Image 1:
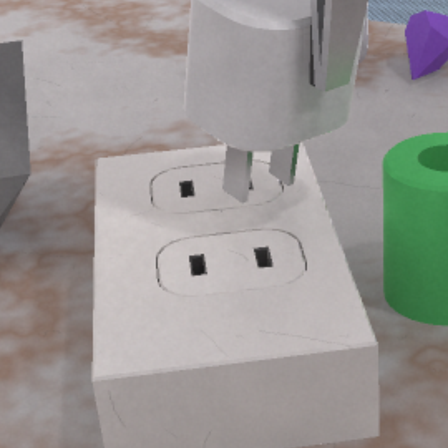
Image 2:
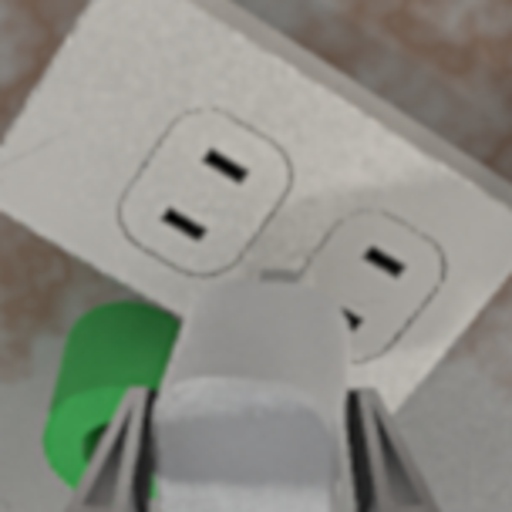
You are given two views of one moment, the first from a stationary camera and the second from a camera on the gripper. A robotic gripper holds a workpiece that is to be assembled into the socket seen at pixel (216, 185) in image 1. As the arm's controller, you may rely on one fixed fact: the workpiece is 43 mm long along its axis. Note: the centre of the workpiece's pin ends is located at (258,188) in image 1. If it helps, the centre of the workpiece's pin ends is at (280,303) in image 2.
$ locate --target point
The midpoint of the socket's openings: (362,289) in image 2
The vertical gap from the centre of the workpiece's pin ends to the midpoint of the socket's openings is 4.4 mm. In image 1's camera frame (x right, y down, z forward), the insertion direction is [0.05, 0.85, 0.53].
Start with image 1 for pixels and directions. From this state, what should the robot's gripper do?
Tilt the workpiece's rear end 9° to the left and 5° further from the camera, pivoting on its tip. Twist it 34° clockwise, as seen from its rear end. Move the workpiece 8.9 mm to the left and 11.5 mm further from the camera. Then push it straight in.
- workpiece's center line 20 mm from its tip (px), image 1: (268,101)
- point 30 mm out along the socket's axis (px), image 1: (203,53)
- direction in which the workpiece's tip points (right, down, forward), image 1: [-0.12, 0.80, 0.59]
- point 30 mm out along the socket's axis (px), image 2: (388,383)
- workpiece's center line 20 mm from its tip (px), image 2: (265,374)
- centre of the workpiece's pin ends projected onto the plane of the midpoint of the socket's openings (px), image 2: (279,291)
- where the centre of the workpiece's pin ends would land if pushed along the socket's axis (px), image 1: (259,206)

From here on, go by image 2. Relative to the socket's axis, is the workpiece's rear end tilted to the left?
yes

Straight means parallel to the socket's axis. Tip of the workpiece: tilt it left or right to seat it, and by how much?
Left by 11°

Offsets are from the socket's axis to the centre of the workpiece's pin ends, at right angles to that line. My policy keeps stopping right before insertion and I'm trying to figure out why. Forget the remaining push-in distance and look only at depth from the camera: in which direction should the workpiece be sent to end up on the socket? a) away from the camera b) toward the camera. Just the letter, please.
a
